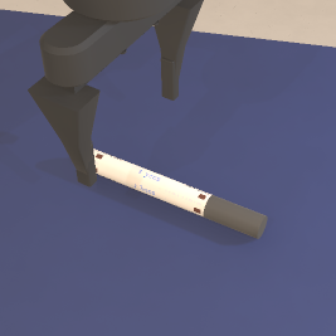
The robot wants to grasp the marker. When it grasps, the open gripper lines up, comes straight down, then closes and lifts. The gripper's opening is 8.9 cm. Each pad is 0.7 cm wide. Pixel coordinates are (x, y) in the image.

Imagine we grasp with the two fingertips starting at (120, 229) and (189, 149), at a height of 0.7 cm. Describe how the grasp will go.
It's held firmly, and lifts cleanly.
